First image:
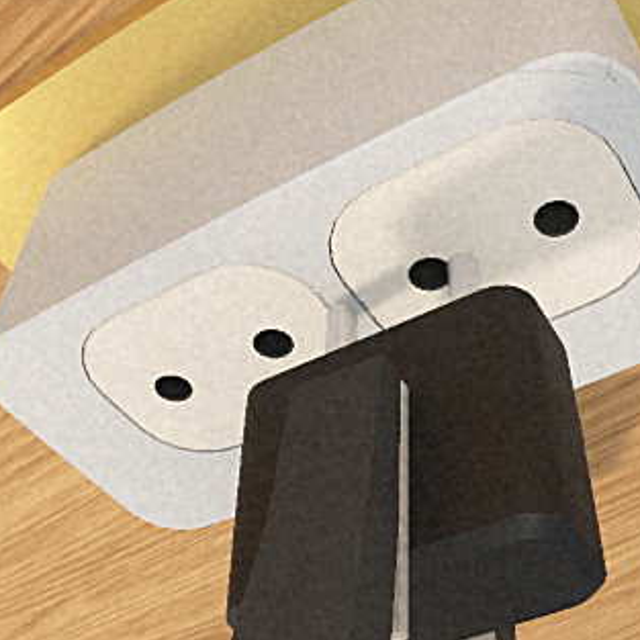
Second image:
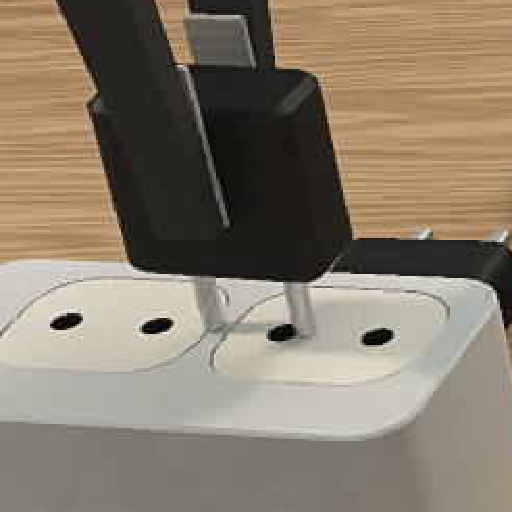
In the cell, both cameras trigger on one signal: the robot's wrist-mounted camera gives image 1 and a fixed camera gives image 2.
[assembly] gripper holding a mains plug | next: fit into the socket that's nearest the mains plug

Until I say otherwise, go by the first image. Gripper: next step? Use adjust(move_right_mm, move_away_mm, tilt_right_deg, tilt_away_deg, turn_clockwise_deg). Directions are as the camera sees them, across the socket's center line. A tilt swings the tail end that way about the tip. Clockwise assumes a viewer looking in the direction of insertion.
adjust(12.7, -6.1, -1, 0, -1)
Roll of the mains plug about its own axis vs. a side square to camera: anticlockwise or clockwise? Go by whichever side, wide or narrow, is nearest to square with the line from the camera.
Anticlockwise
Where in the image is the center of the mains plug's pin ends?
(401, 288)
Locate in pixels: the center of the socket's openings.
(492, 247)
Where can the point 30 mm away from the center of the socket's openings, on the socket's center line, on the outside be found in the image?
(511, 416)
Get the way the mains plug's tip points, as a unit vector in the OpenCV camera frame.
[-0.03, -0.68, 0.73]
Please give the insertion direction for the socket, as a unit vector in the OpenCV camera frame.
[-0.01, -0.68, 0.73]
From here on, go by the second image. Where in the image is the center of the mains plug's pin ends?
(260, 330)
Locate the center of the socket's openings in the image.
(330, 334)
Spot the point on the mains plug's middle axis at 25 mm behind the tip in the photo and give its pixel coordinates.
(232, 213)
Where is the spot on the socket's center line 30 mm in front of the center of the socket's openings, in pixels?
(296, 193)
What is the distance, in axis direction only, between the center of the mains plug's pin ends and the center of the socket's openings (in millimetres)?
0.3
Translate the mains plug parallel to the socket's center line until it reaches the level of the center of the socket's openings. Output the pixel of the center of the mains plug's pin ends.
(261, 331)
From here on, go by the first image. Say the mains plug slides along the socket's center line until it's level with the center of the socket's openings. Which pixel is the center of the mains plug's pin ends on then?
(401, 287)
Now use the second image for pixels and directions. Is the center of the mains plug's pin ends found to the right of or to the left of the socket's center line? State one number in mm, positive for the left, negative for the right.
11.9
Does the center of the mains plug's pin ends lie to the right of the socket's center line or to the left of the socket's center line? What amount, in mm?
11.9 mm left
